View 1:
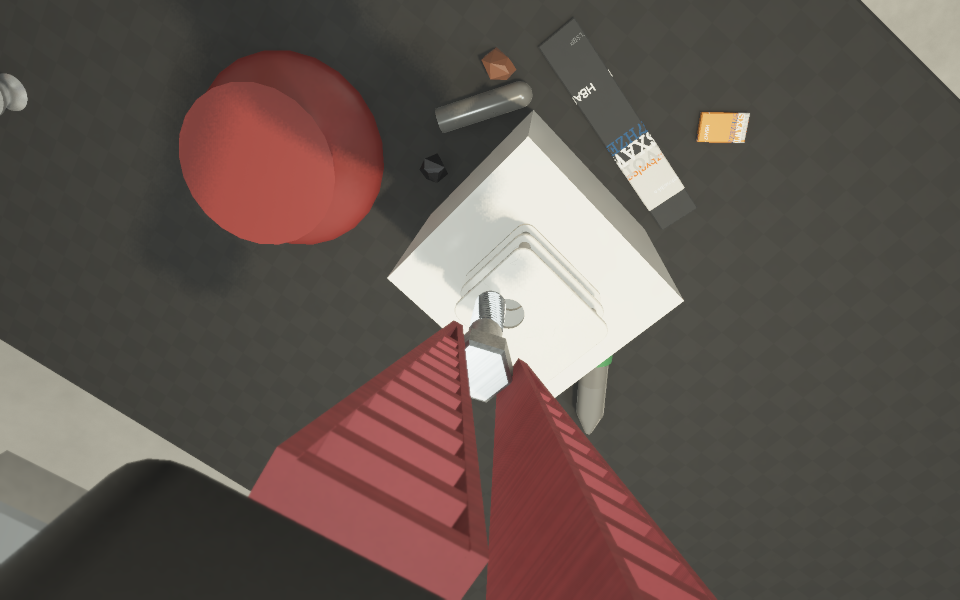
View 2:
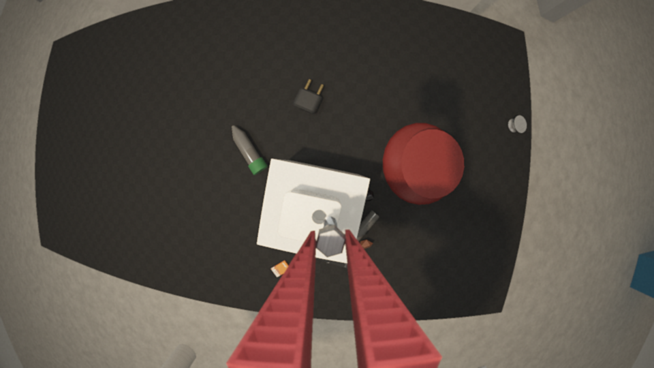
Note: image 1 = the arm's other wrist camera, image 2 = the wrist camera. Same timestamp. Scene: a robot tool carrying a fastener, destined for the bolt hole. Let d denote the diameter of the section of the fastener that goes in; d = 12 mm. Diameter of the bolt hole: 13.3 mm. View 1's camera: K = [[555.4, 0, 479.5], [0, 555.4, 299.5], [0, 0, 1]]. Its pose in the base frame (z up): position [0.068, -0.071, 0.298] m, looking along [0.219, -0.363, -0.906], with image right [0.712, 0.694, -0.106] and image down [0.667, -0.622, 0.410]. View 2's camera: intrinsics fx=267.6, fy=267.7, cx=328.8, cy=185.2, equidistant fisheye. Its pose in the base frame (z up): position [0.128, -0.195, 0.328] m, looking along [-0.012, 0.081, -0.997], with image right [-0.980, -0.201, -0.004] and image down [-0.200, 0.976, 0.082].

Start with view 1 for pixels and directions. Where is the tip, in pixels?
[490, 304]
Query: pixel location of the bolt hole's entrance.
[507, 314]
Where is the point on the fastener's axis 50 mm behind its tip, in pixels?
[478, 368]
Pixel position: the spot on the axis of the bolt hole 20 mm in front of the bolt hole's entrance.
[504, 337]
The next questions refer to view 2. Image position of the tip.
[330, 222]
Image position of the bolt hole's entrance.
[319, 217]
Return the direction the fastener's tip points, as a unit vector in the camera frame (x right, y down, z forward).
[0.00, -0.12, 0.99]
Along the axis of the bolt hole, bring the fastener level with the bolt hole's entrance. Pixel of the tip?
[330, 220]
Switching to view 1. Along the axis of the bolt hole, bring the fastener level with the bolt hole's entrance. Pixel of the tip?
[492, 295]
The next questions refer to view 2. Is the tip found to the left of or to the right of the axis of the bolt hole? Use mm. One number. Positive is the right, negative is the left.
9.5
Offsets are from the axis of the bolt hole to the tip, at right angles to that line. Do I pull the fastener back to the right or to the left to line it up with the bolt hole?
left
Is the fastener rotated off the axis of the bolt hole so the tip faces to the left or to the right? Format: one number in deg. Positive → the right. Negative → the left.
-1
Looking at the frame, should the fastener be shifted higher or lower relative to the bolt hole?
Higher
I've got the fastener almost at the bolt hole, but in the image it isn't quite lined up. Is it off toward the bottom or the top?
bottom
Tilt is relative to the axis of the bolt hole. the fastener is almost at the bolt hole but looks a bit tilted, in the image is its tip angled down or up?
its tip is angled up.
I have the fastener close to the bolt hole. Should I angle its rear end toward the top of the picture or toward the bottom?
Top
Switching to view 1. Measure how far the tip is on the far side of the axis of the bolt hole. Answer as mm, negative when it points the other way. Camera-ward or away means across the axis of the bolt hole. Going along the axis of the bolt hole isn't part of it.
-6.9
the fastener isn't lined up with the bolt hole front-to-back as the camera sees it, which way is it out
forward, toward the camera
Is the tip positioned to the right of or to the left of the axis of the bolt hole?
left
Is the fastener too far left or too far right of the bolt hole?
left
